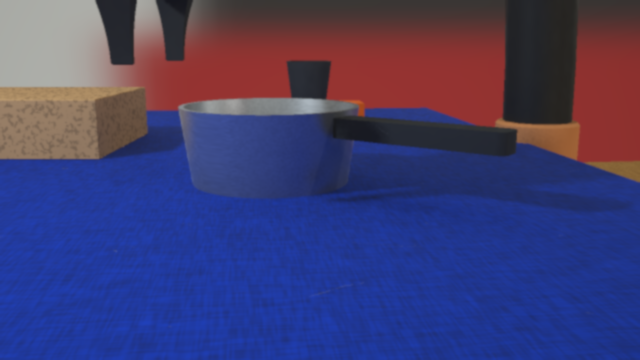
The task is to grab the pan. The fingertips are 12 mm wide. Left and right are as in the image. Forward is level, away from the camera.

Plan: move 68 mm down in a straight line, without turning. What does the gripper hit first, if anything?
The pan
